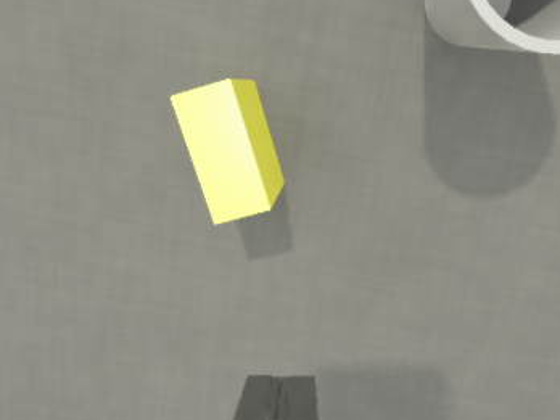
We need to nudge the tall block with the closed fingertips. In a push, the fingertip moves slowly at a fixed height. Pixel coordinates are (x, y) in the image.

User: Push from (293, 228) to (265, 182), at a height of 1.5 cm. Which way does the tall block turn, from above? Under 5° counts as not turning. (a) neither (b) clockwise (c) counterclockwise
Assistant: a
